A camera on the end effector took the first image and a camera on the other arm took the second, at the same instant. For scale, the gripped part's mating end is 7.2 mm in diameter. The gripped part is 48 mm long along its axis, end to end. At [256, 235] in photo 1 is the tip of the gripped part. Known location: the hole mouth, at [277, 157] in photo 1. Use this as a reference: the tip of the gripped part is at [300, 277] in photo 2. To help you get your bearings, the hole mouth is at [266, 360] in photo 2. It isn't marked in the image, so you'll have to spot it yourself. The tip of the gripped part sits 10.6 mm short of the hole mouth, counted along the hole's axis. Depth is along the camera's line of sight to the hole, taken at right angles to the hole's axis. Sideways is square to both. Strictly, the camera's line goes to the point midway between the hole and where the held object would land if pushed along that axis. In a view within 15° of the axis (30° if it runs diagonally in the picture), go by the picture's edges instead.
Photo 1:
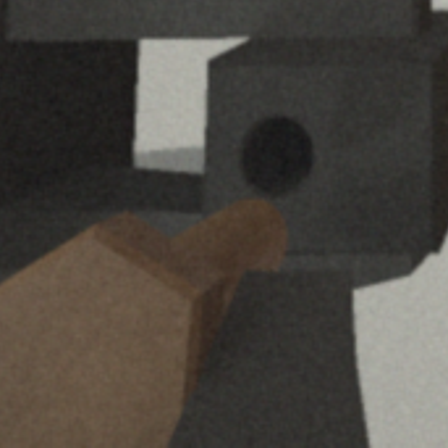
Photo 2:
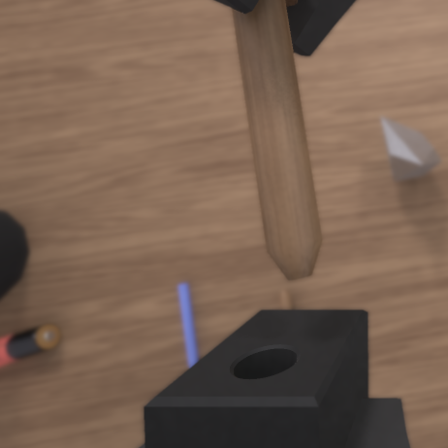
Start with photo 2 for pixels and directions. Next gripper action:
Tilt the gripped part's tail end 7 deg right and 12 deg closer to the camera, pivoting on its tip. Shift the gripped part 4.4 mm left. Then push it straight in.

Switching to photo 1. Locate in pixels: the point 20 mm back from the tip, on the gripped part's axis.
[206, 275]

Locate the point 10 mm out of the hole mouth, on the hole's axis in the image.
[243, 187]

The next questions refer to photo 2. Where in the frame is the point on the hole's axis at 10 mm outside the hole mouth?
[264, 286]

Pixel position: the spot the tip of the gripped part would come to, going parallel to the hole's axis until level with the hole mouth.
[301, 354]

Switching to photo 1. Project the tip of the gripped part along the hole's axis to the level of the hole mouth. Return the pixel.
[290, 198]
